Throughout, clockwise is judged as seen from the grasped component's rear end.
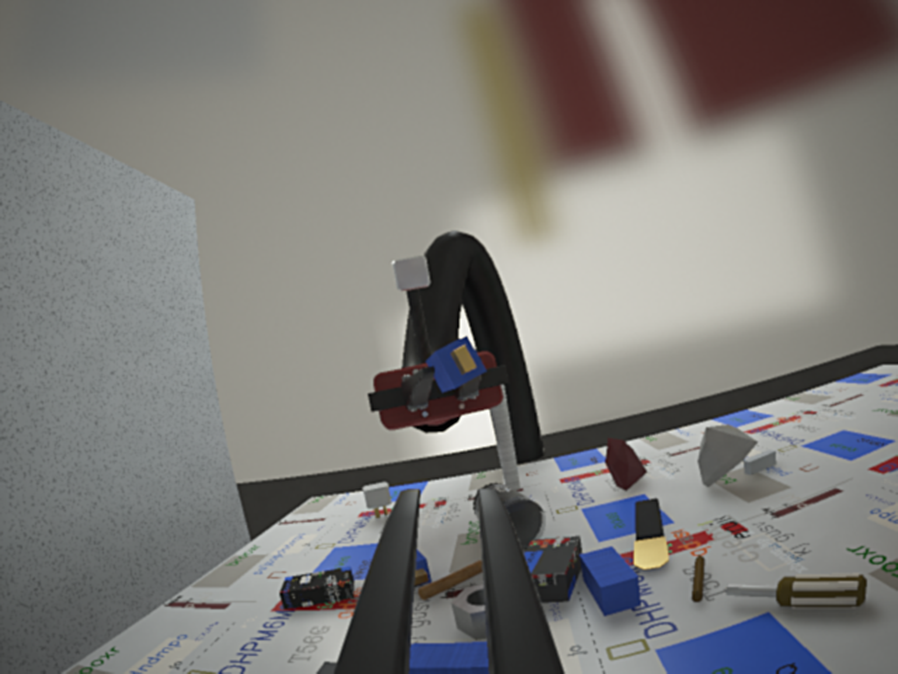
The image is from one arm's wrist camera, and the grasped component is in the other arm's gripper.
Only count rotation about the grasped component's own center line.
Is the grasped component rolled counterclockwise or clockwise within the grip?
clockwise
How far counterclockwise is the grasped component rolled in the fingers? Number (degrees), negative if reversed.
-17
